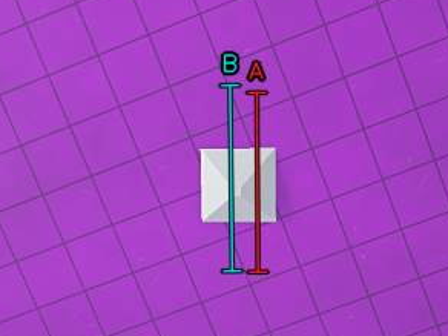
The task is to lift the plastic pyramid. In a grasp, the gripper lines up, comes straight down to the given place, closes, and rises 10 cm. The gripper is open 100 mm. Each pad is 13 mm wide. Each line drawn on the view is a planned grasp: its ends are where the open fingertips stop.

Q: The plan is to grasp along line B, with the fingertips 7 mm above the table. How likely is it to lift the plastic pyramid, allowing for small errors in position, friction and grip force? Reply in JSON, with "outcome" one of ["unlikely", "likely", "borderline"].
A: {"outcome": "unlikely"}
